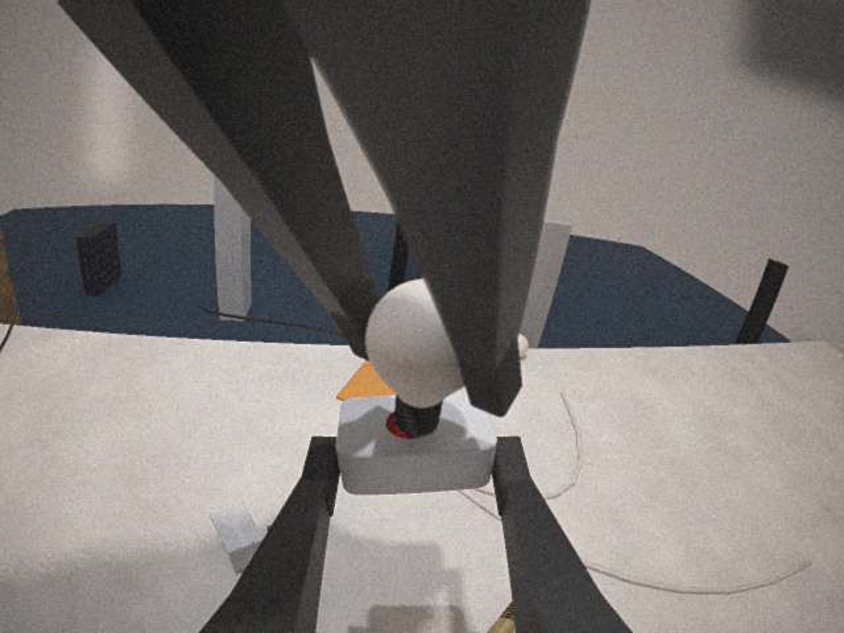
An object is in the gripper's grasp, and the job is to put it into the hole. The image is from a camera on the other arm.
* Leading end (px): [416, 420]
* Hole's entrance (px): [410, 422]
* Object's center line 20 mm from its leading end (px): [423, 364]
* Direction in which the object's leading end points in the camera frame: [-0.08, 0.83, 0.56]
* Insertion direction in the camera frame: [0.00, 0.91, 0.41]
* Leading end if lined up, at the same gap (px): [409, 410]
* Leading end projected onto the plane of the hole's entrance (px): [416, 432]
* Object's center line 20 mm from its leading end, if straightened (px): [416, 355]
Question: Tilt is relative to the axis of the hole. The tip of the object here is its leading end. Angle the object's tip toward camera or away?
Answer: toward
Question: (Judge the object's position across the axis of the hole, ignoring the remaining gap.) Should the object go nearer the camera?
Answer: No
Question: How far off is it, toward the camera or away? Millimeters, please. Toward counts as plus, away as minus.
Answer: +4.2 mm
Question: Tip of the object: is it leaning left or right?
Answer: Left.
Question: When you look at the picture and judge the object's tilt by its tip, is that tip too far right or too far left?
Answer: The tip is too far left.
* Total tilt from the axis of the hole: 11°
